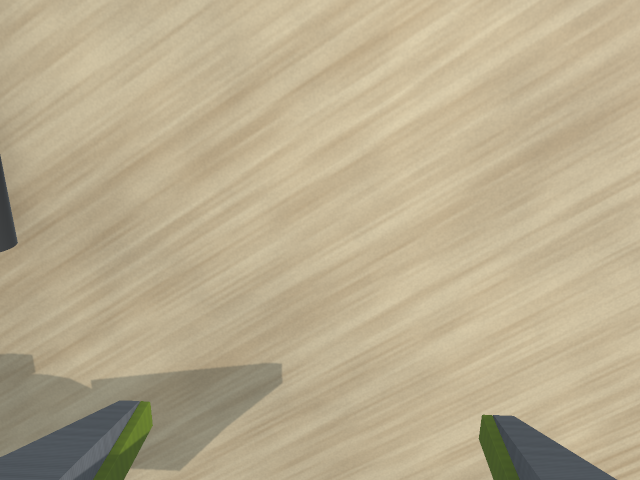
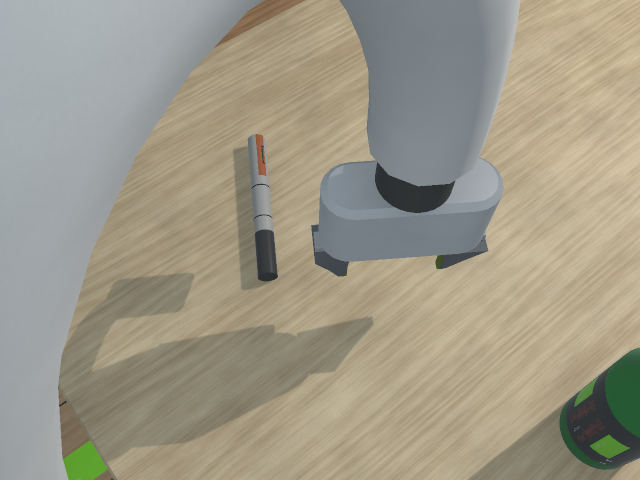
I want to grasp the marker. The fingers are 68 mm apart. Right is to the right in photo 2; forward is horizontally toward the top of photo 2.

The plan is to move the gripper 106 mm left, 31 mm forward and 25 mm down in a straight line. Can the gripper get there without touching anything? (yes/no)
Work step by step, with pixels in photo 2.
Path of the gripper's tip: (391, 269) to (253, 247)
Height above the table: 48 mm to 23 mm
Nothing is in the way.
Answer: yes
